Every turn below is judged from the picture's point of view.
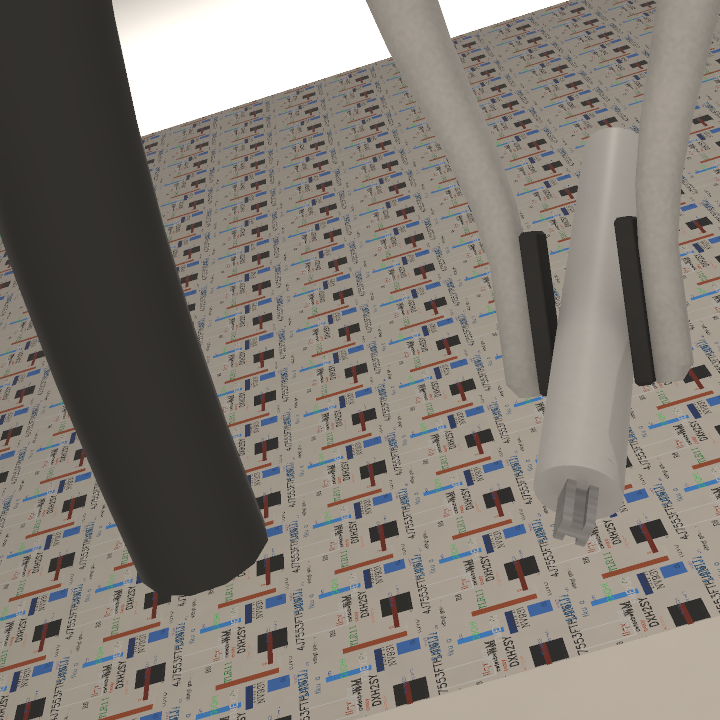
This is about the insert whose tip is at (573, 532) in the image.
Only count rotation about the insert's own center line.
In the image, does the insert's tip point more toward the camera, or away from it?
toward
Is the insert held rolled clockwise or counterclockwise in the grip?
clockwise
